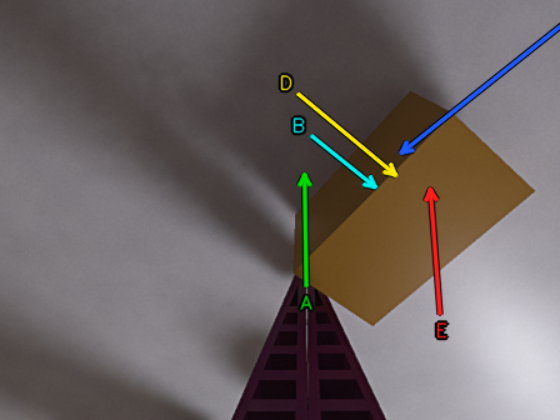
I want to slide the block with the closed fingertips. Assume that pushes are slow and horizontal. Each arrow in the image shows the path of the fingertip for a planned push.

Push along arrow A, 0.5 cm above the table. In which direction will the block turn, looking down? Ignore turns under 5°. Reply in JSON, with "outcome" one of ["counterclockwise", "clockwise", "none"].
{"outcome": "clockwise"}
